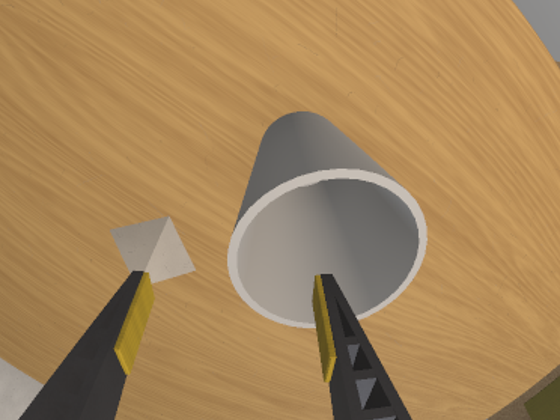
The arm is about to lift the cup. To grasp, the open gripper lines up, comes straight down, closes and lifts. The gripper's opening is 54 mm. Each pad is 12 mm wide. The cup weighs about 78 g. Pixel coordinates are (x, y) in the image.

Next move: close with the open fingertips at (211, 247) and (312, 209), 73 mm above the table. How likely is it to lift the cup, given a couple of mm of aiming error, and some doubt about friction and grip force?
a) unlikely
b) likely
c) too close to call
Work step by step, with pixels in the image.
Way in: clear.
The fingers overlap it by 40 mm from their tips.
Width at the pads: 5 mm
Once gripped, the pads press on it about 5° from head-on.
Weight: about 78 g
Center of mass: (312, 190), 35 mm horizontally from the middle of where it's gripped
The pads can hold that.
Answer: b
